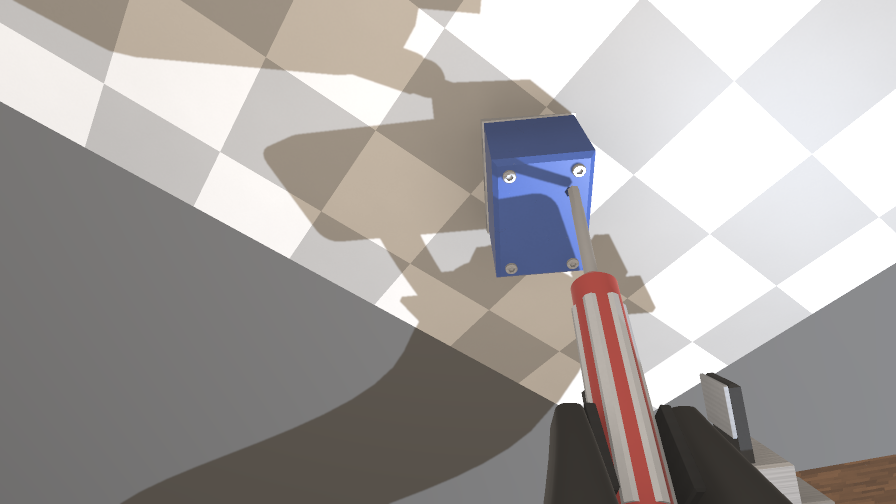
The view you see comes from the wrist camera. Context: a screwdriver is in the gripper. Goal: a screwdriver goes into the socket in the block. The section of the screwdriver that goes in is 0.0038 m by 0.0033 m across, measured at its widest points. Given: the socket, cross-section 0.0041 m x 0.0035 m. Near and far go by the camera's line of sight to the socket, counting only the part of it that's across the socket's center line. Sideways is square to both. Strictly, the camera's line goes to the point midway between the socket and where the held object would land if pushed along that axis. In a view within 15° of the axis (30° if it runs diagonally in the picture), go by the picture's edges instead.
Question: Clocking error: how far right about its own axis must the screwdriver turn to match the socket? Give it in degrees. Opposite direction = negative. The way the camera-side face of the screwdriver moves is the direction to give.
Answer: -8

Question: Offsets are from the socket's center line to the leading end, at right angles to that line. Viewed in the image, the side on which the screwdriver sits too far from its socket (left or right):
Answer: Right

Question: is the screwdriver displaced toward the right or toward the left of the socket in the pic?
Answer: toward the right

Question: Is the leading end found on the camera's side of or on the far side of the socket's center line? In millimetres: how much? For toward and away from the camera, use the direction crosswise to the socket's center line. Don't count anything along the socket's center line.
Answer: 2.1 mm to the camera's side

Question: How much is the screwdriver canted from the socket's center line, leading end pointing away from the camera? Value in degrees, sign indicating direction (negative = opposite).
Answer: -8

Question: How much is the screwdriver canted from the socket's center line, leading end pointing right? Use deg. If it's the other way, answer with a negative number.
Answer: 8

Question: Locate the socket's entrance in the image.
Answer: (570, 191)

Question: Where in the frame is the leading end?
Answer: (573, 189)

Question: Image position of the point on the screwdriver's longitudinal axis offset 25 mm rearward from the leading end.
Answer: (584, 243)

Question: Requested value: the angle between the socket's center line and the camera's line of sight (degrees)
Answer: 32

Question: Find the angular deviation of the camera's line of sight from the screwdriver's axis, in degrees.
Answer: 40

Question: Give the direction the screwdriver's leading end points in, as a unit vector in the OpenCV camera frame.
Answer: [0.04, -0.72, 0.69]

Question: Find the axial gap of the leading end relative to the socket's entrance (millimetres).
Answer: 2.9

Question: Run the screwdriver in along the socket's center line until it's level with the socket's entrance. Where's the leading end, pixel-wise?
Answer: (571, 185)

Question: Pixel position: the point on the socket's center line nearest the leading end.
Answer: (572, 195)

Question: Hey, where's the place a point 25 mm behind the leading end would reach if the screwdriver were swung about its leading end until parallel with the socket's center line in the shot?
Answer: (592, 231)
